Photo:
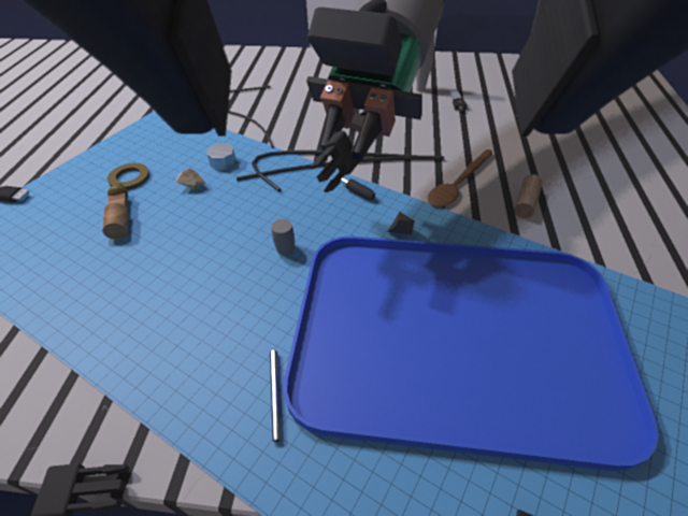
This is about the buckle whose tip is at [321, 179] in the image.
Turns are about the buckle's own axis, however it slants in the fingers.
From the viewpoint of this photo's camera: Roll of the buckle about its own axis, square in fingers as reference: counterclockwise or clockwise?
counterclockwise
